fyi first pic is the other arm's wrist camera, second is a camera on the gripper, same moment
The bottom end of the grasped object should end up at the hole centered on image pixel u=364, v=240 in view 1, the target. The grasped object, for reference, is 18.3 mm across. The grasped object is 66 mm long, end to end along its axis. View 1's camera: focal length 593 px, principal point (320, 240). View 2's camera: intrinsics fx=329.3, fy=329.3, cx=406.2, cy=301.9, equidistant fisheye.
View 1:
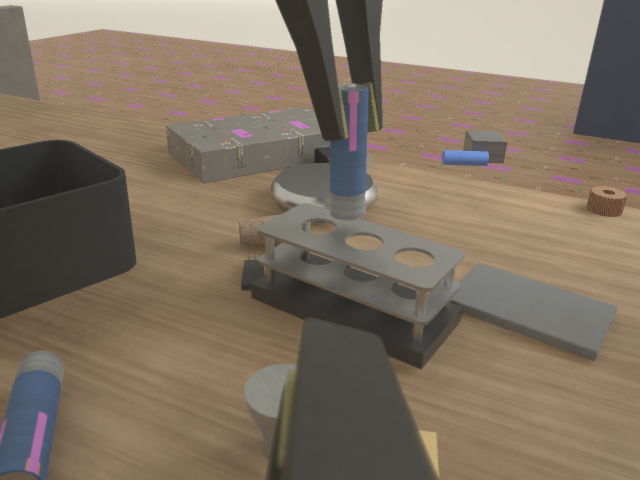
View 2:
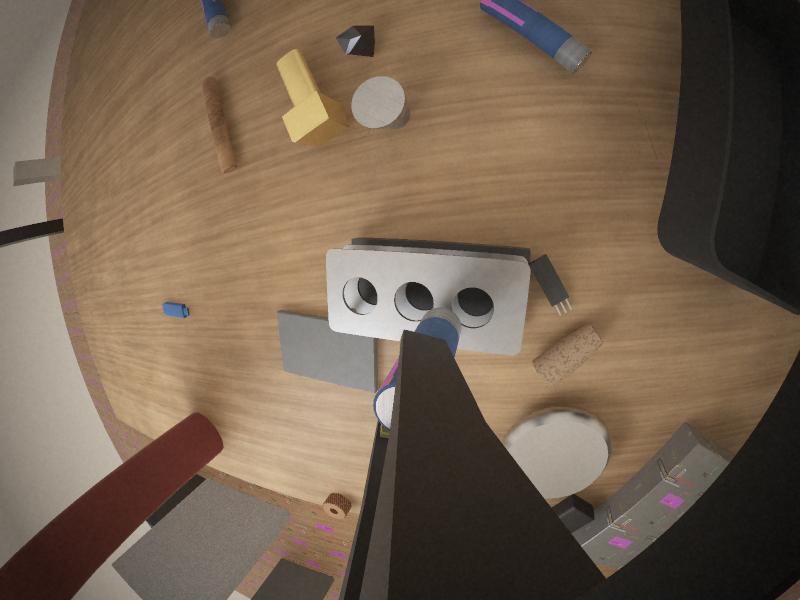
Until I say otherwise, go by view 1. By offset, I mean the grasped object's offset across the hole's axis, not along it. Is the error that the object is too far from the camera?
Yes
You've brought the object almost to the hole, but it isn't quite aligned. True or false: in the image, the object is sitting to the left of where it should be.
True
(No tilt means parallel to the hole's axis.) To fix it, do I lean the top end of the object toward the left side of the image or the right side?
Right side
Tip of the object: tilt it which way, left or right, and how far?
2° to the left
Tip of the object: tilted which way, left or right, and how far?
2° to the right
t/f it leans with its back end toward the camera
false
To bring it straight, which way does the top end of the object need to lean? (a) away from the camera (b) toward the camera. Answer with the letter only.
b
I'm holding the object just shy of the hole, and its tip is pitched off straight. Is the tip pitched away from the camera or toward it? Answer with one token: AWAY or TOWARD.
TOWARD
